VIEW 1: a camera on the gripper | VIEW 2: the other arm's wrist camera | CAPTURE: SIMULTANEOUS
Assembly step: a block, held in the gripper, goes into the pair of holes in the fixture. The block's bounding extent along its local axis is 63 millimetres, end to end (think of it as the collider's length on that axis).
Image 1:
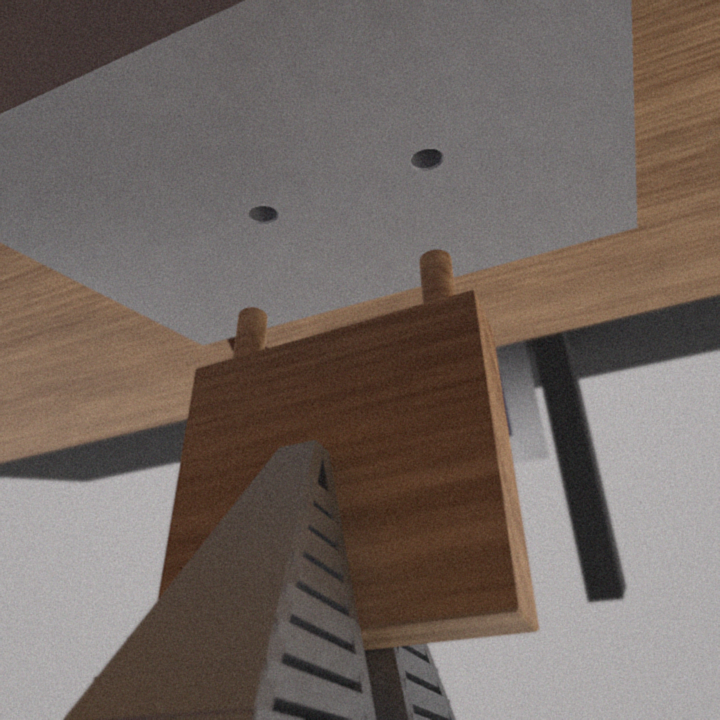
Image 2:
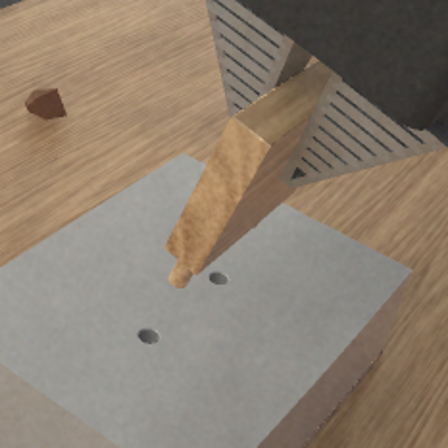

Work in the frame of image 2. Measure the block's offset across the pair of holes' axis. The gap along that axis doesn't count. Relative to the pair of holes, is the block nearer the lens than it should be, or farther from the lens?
Nearer
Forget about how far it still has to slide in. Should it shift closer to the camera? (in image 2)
No
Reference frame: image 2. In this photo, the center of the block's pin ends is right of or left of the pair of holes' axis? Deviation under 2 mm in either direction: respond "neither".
Right
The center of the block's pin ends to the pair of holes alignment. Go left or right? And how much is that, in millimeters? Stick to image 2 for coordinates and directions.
5.7 mm left
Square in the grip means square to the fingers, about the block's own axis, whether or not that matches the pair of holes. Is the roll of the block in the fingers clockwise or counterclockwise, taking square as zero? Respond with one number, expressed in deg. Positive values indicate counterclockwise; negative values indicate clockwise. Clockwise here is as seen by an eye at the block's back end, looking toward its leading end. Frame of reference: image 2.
+1
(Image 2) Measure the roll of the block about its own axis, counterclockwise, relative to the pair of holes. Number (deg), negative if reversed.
+1
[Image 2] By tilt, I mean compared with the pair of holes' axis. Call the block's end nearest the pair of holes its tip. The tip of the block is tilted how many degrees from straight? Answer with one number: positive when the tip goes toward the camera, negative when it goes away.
-9°
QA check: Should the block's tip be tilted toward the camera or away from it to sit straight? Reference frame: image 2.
The tip should be tilted 9° toward the camera.
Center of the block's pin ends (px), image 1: (339, 287)
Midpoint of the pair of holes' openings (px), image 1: (341, 188)
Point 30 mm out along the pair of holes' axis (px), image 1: (355, 318)
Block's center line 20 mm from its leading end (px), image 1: (338, 375)
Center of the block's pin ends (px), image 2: (214, 250)
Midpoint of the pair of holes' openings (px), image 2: (185, 305)
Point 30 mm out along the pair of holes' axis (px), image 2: (198, 230)
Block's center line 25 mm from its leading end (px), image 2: (247, 194)
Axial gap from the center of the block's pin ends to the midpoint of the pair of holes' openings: 26.0 mm
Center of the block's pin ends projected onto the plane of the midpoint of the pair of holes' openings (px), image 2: (202, 315)
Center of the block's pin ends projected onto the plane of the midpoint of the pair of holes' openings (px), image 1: (327, 172)
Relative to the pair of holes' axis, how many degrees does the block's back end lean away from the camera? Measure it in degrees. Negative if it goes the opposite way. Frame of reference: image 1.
-15
